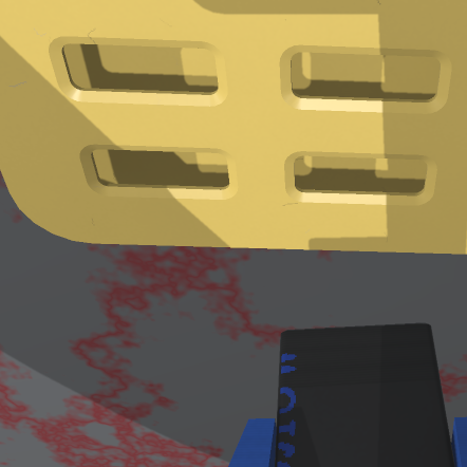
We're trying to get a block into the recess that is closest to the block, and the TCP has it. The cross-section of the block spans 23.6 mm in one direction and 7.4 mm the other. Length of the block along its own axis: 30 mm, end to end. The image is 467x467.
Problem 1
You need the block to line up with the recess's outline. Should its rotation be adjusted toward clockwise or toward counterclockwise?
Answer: It should be adjusted toward clockwise.

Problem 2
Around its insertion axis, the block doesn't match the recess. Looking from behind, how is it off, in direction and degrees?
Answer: Counter-clockwise by 3°

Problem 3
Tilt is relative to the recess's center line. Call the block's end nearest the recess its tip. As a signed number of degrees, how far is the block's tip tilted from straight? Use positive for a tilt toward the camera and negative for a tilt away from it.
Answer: +2°

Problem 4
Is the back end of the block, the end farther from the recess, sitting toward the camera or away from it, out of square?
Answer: Away from it

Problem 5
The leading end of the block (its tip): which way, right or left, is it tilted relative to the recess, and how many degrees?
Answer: Left, 3°

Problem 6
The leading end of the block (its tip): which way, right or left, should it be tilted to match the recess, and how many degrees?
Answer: Right, 3°

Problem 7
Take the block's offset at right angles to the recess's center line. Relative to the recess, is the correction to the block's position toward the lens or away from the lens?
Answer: Toward the lens

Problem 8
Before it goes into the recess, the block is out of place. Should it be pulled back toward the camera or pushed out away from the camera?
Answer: Pulled back

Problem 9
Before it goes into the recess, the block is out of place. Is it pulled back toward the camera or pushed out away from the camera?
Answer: Pushed out
